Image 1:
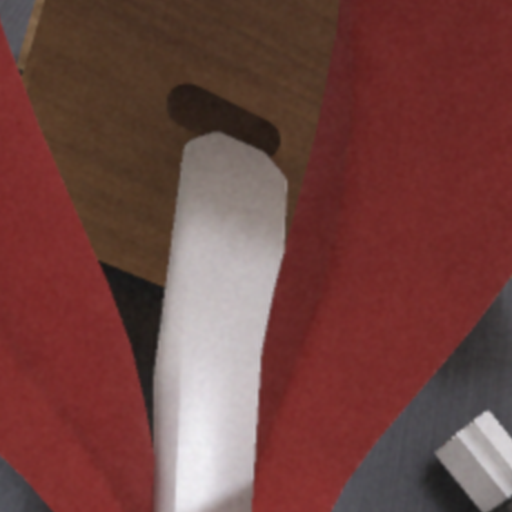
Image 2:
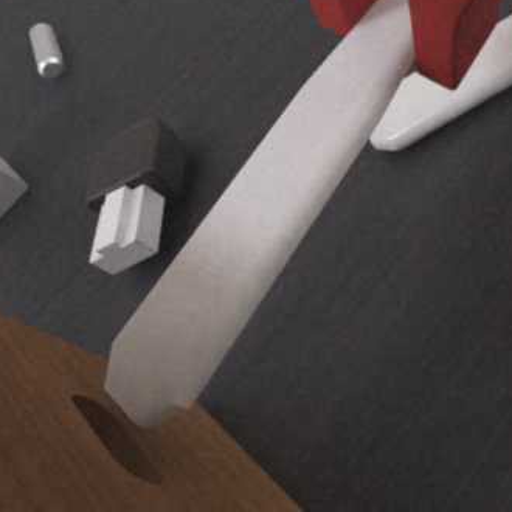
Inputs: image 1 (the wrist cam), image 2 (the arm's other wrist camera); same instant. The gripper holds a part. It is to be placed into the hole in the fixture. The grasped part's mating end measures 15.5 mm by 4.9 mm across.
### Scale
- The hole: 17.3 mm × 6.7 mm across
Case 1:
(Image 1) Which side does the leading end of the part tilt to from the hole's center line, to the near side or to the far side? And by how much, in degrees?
far side, 0.6 degrees

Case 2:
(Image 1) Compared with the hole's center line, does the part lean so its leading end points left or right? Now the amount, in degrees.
left, 0.8 degrees

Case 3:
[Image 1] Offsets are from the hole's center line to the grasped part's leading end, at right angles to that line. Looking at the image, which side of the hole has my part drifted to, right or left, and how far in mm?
Right, 2 mm

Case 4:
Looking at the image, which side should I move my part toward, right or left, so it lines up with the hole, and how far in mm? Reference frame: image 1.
Left, 2 mm

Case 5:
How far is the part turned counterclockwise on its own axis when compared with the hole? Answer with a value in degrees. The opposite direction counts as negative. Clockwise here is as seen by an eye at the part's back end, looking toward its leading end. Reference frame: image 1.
1.8

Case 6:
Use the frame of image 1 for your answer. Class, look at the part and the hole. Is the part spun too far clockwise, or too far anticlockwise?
anticlockwise

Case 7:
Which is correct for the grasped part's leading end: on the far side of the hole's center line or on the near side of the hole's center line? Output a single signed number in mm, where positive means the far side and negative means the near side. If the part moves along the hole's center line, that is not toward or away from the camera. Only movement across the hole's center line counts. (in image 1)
2

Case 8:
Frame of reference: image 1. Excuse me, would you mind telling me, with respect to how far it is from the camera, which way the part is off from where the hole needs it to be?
Too far from the camera
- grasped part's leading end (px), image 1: [237, 150]
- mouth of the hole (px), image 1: [224, 123]
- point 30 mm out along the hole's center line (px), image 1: [204, 277]
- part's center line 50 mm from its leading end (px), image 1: [212, 431]
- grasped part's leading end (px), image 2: [126, 407]
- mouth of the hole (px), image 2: [115, 436]
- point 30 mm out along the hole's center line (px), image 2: [280, 207]
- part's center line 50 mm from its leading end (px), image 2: [360, 74]
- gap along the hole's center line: 2 mm
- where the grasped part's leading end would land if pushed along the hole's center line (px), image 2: [113, 425]
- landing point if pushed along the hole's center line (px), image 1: [238, 140]

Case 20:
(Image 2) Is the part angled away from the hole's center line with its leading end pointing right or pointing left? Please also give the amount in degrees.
right, 1.0 degrees
